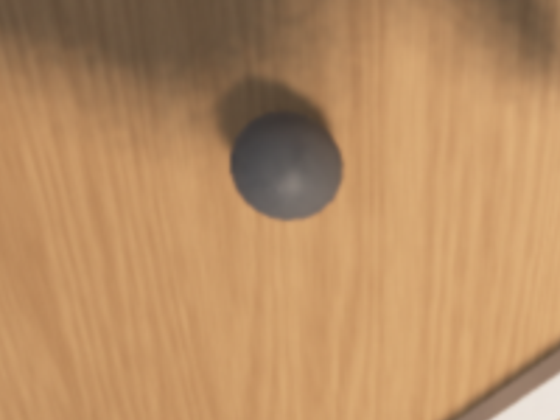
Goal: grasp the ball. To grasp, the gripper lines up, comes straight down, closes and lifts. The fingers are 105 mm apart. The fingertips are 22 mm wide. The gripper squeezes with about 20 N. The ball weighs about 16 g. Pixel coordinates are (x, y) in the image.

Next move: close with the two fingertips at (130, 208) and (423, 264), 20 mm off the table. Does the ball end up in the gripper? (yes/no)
no
